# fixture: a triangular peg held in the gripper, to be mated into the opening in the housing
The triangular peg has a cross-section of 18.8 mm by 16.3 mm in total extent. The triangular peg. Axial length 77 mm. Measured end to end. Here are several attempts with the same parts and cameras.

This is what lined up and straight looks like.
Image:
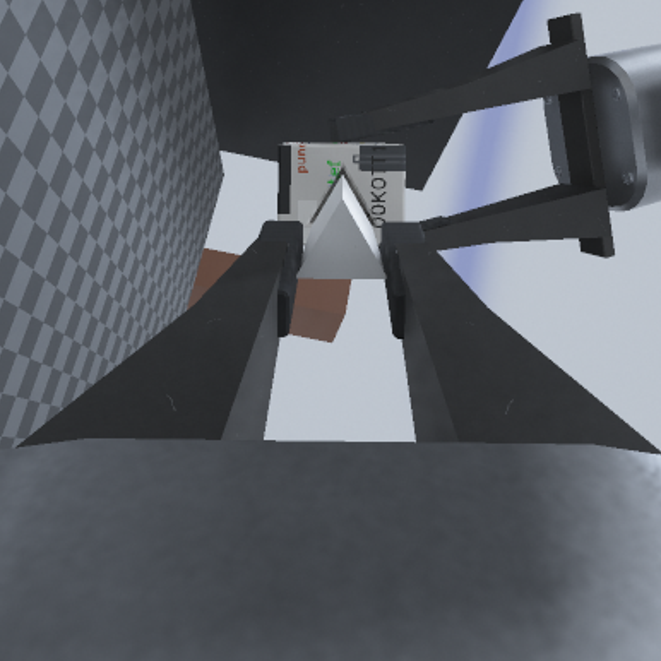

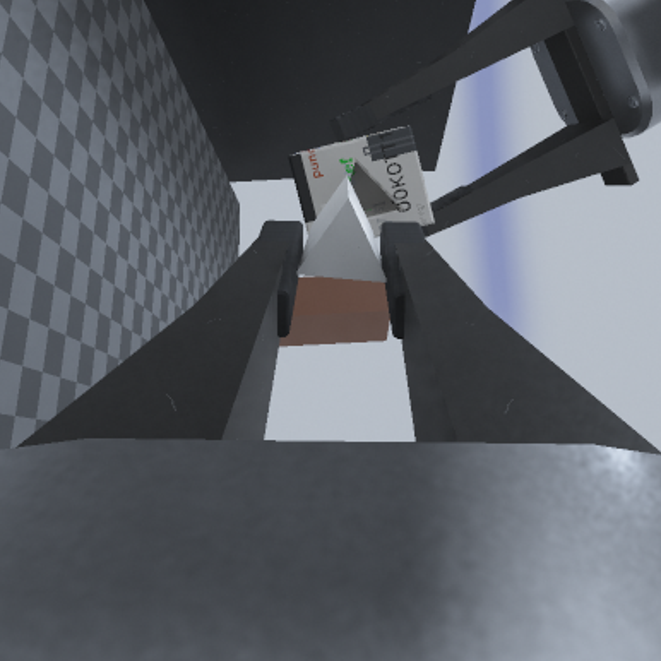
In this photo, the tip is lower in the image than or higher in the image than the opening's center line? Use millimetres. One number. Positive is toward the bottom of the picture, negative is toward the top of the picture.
2.2
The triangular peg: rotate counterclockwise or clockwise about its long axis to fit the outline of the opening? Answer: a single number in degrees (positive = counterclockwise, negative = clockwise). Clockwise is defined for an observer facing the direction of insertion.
19
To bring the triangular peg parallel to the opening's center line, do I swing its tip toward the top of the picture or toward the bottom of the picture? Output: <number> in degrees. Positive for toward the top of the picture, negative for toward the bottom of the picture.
0
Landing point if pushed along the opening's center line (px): (343, 205)

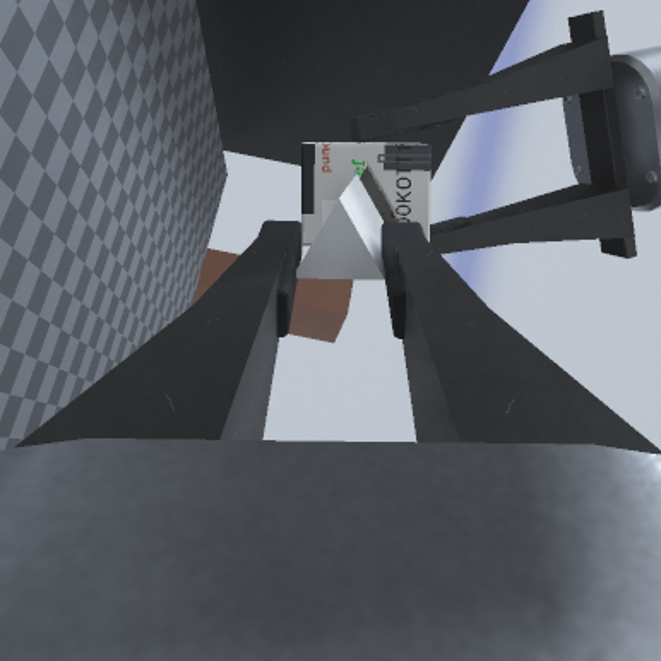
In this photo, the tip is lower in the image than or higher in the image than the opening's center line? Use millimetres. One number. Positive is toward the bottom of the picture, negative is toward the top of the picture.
0.2
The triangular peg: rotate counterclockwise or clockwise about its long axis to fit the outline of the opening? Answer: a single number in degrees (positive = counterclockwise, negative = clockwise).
0
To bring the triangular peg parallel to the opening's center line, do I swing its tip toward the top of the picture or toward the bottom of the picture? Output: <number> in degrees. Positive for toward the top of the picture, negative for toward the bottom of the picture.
0
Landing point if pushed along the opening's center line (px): (355, 205)

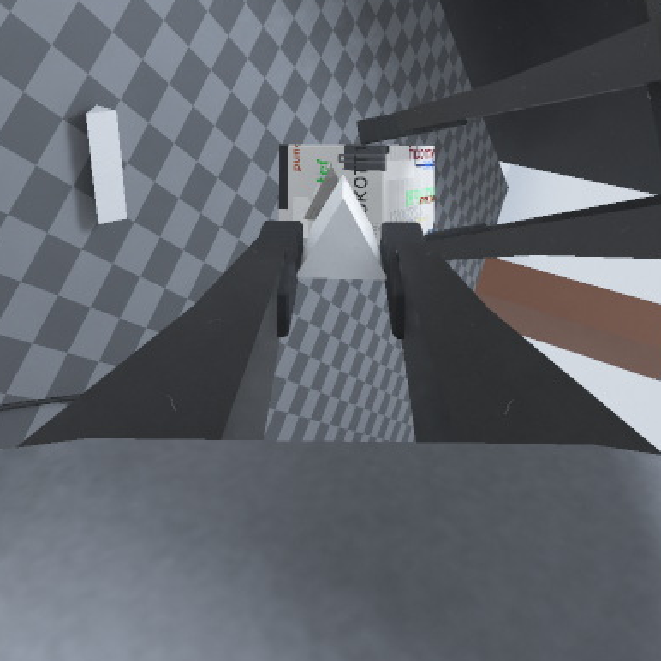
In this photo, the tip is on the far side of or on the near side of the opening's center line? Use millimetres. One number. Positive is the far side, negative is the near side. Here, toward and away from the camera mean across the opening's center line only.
-12.2
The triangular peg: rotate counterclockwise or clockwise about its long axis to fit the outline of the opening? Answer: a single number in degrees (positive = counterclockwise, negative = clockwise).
1
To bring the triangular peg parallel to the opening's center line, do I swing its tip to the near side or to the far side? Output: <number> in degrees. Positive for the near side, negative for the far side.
28
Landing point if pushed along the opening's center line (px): (361, 205)

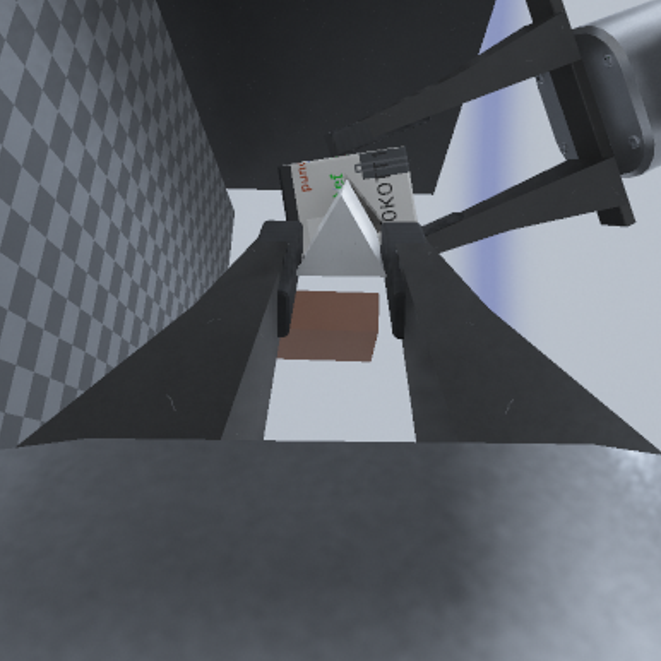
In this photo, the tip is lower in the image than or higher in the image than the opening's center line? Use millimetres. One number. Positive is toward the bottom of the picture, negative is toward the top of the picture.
-1.8
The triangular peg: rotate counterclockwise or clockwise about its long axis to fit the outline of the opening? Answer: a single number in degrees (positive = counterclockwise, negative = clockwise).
10
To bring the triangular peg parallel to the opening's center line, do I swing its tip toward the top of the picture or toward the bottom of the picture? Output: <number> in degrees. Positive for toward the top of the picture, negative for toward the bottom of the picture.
0
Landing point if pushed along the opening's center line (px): (346, 211)

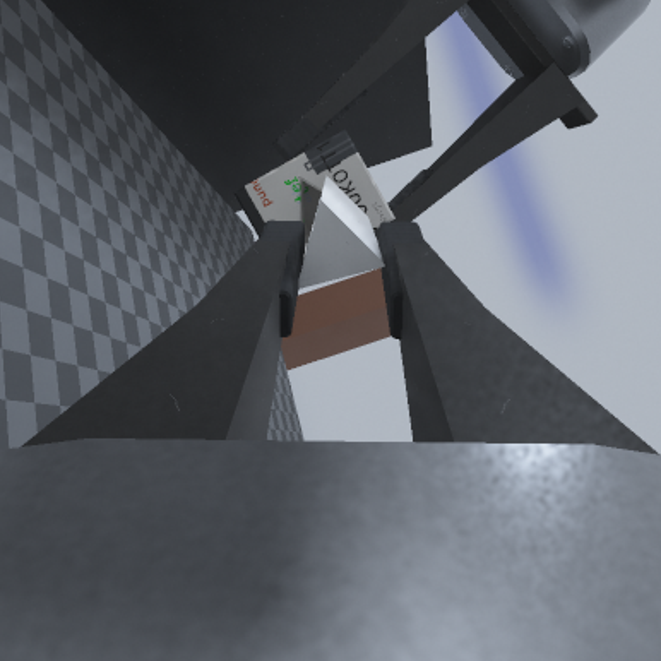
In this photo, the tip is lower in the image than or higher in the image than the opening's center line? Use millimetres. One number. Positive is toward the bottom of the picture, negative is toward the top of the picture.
-2.5
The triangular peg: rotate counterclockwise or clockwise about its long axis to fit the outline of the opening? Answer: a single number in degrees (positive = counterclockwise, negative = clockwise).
15
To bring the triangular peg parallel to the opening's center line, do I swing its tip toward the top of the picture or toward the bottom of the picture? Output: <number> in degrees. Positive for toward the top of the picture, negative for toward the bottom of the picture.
0
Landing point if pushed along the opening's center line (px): (335, 205)

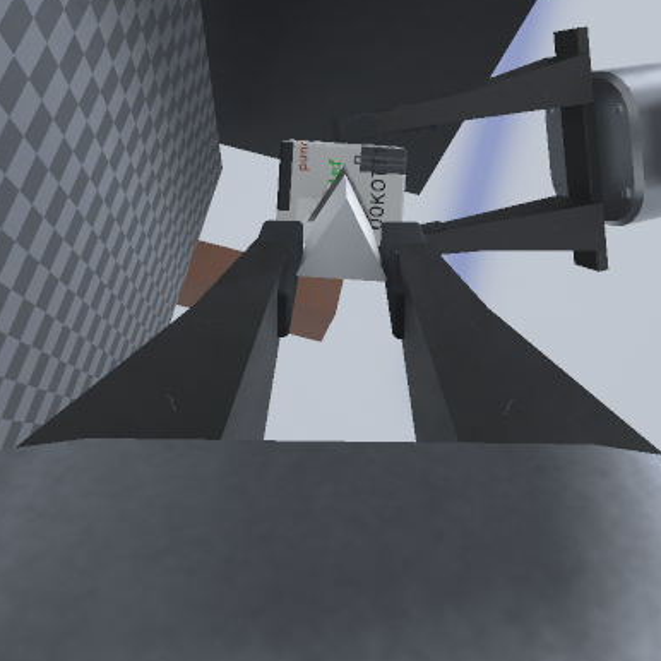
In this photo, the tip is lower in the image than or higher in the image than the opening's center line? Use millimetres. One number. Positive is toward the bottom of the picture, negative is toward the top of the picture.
-0.1
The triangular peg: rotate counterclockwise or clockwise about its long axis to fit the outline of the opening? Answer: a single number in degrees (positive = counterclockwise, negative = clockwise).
0
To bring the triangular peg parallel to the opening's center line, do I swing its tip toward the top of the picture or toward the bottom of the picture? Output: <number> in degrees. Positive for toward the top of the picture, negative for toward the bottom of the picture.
0
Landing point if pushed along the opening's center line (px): (342, 204)

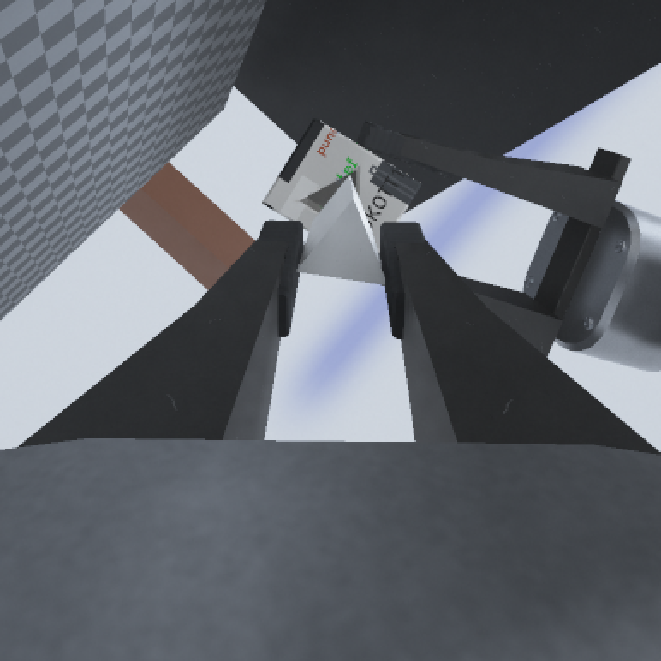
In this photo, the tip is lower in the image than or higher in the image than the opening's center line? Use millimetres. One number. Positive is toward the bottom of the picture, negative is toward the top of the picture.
0.9
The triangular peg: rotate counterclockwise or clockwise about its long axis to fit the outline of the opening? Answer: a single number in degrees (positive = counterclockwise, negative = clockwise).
-23
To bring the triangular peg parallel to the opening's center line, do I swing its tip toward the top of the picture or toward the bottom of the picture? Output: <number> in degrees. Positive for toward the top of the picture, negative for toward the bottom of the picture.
0
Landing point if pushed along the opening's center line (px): (344, 204)
